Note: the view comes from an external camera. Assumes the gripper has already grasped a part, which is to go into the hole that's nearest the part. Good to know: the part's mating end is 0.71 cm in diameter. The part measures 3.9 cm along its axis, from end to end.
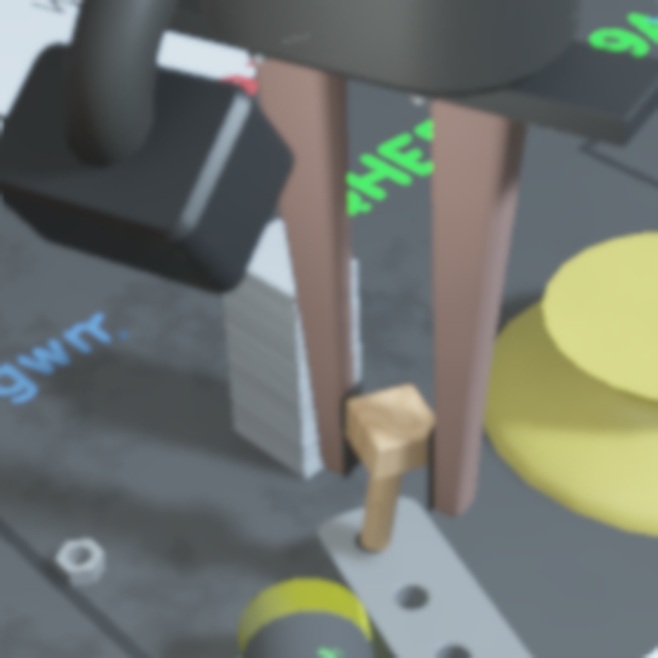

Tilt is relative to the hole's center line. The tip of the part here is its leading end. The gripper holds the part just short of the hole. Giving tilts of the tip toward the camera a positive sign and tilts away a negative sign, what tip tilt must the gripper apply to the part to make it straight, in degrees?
+3°
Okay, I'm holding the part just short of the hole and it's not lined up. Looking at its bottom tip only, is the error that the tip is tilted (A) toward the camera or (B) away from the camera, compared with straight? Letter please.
B
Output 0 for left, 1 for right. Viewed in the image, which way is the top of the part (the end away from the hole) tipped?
1
